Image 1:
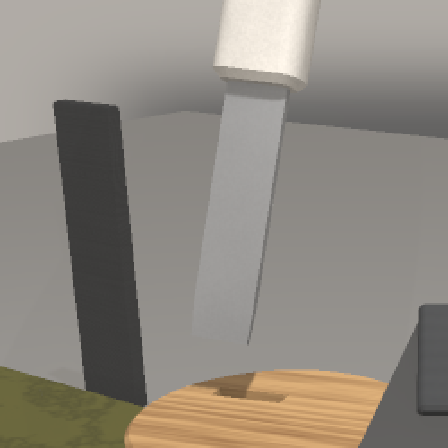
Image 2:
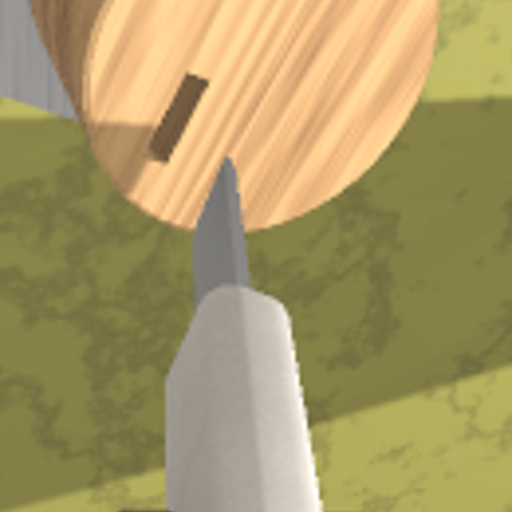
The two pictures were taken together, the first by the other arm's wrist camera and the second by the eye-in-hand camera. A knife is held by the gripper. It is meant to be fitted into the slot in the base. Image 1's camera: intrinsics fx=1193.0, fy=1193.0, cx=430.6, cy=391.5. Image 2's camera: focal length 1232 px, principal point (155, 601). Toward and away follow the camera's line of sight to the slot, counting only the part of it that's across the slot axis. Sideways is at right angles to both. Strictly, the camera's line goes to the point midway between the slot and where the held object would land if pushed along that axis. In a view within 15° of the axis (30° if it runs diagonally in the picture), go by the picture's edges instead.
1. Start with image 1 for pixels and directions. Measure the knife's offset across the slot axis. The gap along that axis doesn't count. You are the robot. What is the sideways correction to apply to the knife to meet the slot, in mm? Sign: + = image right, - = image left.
+6.3 mm
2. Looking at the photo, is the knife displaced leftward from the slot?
Yes
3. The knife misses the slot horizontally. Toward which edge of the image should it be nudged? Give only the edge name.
right
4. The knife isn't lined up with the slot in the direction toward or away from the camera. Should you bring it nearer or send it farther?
Farther
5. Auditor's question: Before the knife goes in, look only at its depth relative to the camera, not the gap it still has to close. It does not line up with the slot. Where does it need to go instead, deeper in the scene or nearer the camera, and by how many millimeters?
Deeper in the scene, 2.5 mm
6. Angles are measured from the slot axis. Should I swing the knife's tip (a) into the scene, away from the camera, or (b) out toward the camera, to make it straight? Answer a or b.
a
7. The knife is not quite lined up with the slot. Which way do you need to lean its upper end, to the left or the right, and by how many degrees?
To the left, 12°
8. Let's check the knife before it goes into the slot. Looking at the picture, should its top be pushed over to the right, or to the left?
Left
